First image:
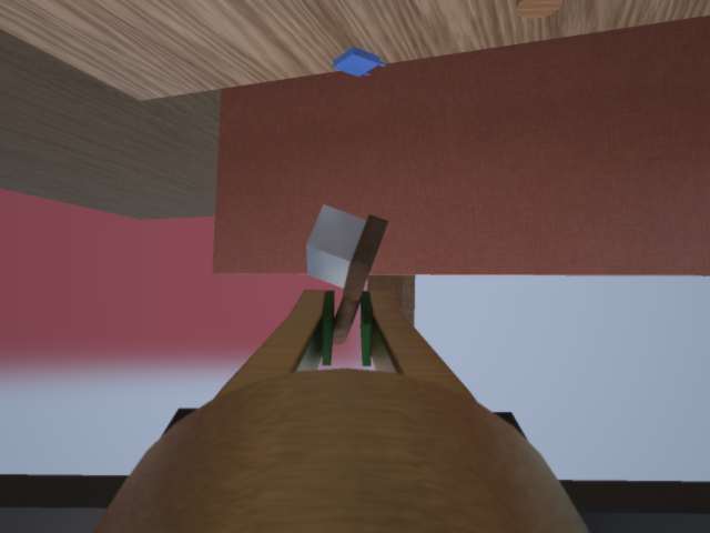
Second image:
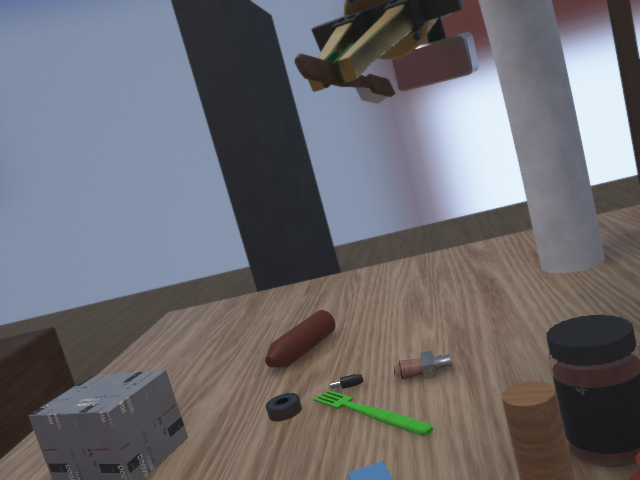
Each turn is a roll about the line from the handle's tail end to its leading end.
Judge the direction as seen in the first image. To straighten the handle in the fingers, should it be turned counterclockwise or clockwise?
counterclockwise
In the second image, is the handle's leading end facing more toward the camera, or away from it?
toward
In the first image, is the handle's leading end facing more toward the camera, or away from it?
away
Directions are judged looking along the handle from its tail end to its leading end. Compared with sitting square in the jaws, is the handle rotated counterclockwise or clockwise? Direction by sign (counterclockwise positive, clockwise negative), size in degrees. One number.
-19
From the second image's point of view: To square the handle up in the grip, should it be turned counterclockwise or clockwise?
clockwise
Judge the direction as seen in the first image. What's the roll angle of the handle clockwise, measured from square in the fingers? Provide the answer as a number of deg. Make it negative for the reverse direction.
19
